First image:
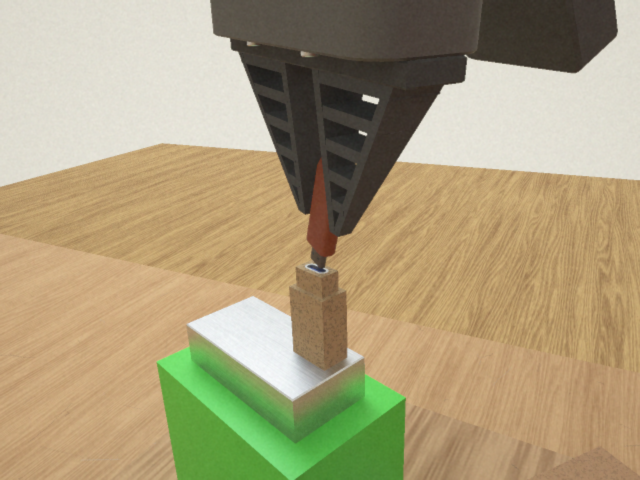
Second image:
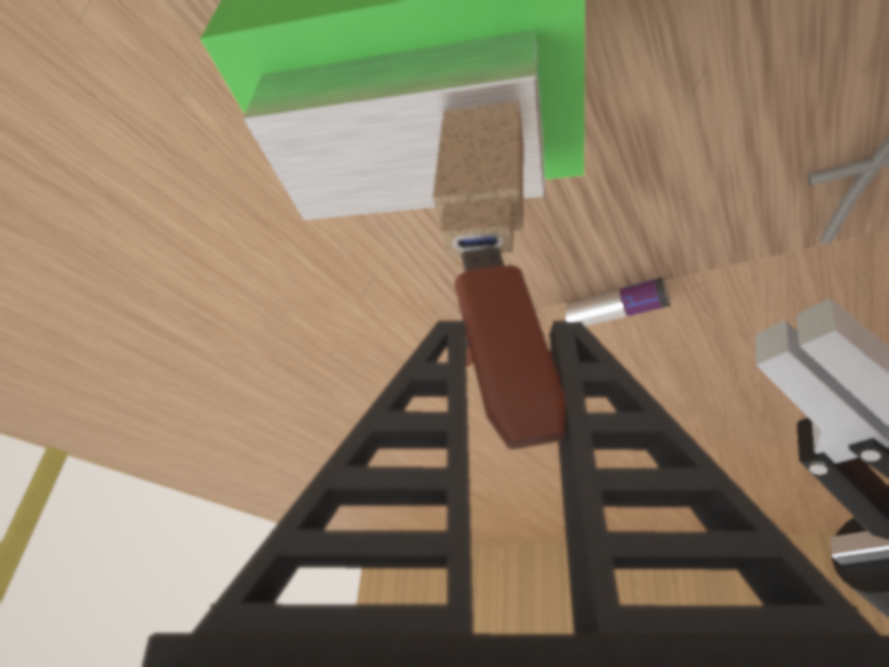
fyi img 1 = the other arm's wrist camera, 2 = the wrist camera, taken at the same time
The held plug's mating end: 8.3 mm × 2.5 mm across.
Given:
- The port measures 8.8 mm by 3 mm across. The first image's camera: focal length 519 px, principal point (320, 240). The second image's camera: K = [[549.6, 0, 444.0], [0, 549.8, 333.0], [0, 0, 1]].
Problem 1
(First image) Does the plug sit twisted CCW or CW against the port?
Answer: It sits twisted 12° CW.
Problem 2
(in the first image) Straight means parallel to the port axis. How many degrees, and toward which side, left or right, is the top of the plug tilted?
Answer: 10 degrees, right
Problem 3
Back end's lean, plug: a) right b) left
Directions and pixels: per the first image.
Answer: a
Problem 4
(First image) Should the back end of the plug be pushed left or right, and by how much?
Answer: Left, 10°
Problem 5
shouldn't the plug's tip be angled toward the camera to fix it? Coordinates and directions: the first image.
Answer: yes
